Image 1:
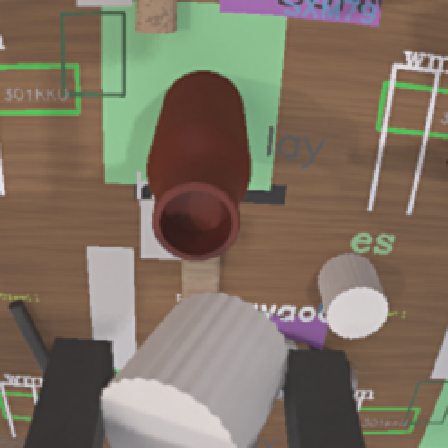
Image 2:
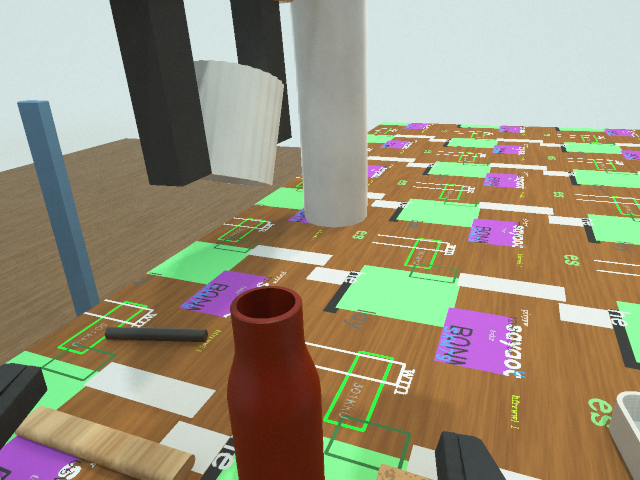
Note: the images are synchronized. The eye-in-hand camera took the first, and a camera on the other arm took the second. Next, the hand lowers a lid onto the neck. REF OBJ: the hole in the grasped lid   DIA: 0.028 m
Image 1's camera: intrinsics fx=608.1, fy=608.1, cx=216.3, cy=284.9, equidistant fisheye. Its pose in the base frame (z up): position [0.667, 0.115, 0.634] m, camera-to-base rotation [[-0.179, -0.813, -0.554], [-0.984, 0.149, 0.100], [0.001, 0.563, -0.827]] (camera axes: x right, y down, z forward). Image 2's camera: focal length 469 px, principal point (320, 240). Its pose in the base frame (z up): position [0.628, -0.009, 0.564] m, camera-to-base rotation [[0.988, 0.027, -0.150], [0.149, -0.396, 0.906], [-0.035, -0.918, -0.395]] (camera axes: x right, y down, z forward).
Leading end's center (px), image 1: (226, 349)
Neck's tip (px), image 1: (195, 224)
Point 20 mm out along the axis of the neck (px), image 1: (193, 259)
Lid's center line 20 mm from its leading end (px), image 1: (190, 403)
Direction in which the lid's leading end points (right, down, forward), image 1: [0.39, -0.50, 0.77]
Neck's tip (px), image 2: (266, 302)
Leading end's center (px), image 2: (222, 179)
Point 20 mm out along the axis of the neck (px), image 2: (261, 253)
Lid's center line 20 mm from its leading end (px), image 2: (229, 116)
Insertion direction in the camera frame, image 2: [0.03, 0.92, 0.40]
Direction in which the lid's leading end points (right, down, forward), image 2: [-0.12, 0.99, 0.03]
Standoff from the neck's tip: 49.1 mm
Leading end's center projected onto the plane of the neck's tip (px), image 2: (238, 311)
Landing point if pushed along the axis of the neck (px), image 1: (224, 244)
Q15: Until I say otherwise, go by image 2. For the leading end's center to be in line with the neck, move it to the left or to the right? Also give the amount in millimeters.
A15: 10.4 mm right
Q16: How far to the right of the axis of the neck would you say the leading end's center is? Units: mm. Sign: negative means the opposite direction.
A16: -10.4
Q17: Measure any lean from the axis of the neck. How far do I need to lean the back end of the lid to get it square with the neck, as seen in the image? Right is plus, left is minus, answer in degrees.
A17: -13°
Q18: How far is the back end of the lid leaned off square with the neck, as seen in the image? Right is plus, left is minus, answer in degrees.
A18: 13°
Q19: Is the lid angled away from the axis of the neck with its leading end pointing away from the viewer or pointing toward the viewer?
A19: Toward
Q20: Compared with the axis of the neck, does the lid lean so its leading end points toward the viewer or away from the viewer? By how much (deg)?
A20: 20° toward
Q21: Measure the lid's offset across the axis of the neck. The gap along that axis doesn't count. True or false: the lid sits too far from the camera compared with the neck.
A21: False
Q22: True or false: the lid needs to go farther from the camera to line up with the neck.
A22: True
